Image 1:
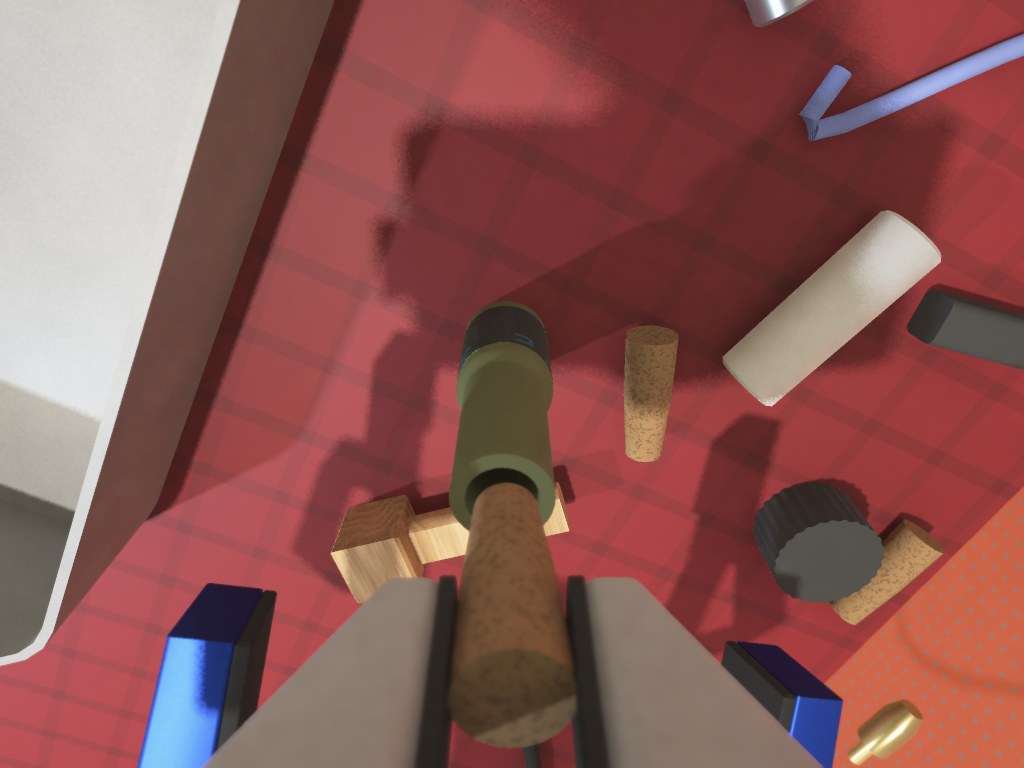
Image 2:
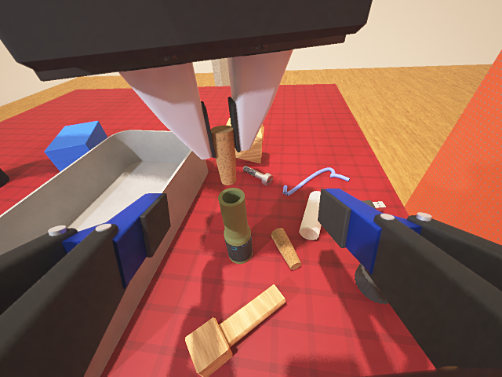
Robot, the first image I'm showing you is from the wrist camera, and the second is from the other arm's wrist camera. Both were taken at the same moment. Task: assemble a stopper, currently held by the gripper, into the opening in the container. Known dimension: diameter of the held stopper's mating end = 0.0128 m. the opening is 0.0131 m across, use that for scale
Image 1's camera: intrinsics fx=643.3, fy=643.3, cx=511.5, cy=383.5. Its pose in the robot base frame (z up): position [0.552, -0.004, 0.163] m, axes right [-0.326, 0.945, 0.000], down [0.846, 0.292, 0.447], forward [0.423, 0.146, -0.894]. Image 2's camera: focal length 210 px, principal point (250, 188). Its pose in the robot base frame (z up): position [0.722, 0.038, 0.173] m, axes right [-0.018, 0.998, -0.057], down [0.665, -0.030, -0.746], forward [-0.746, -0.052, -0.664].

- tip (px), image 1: (505, 511)
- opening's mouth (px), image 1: (502, 499)
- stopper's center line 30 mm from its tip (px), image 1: (511, 655)
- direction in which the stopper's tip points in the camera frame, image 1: [-0.03, -0.36, 0.93]
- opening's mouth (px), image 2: (231, 196)
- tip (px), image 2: (228, 180)
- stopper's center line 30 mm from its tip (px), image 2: (223, 139)
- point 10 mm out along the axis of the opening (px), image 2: (229, 185)
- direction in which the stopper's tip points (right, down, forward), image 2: [0.06, 0.81, 0.58]
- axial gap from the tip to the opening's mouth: 0.010 m
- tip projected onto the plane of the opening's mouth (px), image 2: (230, 191)
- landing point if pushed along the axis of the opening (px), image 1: (506, 474)
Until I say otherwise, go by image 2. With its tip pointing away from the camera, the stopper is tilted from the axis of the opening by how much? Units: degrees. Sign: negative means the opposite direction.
-6
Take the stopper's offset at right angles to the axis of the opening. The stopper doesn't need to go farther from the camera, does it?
No, it doesn't.
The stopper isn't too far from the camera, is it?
Yes, it is.
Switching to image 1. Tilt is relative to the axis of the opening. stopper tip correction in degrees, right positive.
2
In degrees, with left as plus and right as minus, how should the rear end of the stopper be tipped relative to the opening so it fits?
+2°
